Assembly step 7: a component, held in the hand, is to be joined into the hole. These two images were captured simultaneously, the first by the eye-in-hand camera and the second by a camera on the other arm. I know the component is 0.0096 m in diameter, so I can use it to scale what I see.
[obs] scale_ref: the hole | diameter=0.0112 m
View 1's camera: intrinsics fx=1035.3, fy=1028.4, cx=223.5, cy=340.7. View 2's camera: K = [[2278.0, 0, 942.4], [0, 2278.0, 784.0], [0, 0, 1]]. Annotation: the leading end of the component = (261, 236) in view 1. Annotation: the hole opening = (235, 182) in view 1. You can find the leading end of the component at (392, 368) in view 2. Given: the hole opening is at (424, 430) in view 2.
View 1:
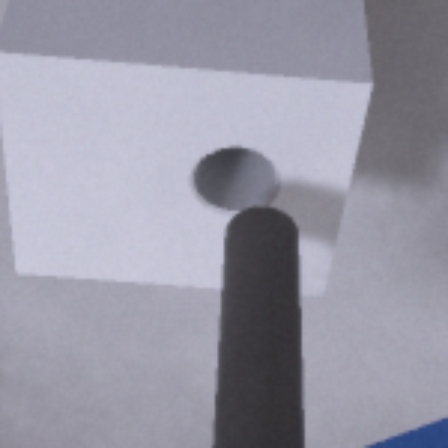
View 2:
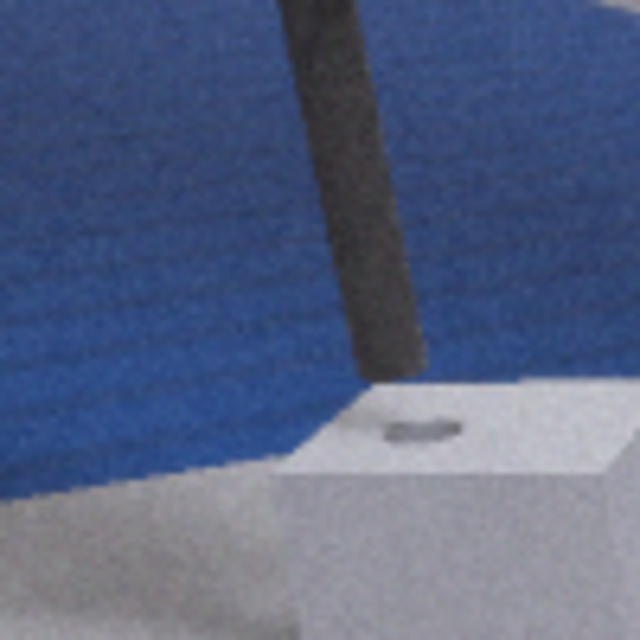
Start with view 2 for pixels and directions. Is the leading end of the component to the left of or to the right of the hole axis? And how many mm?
Left, 2.8 mm

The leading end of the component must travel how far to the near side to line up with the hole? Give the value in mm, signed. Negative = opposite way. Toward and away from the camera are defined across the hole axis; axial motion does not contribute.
3.0

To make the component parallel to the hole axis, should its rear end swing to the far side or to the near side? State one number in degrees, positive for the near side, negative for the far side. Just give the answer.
-7

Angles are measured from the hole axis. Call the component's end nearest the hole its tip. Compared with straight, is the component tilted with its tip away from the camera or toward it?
It's tilted with its tip away from the camera.

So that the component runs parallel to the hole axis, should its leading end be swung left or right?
Left
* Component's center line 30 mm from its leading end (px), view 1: (259, 401)
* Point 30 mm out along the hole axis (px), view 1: (230, 353)
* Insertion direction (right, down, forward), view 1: [0.02, -0.76, 0.65]
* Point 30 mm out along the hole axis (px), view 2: (386, 212)
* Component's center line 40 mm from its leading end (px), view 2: (332, 77)
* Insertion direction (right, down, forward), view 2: [0.06, 0.89, 0.46]
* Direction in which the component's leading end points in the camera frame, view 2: [0.06, 0.83, 0.56]
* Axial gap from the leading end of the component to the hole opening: 8.3 mm
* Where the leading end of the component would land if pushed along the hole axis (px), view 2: (402, 426)
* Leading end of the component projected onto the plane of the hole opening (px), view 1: (261, 194)
